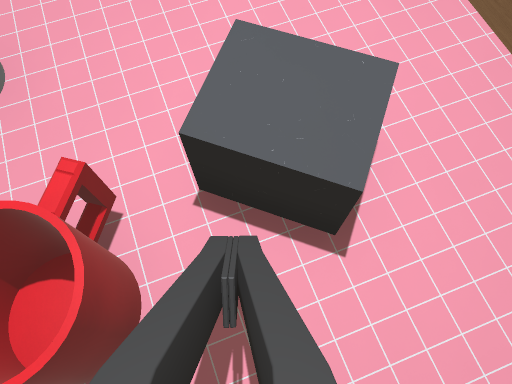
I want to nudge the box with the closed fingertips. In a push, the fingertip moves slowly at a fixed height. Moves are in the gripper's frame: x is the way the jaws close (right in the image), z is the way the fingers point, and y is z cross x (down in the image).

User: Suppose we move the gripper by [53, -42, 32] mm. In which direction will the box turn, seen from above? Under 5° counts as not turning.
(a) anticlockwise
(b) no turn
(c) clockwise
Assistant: a
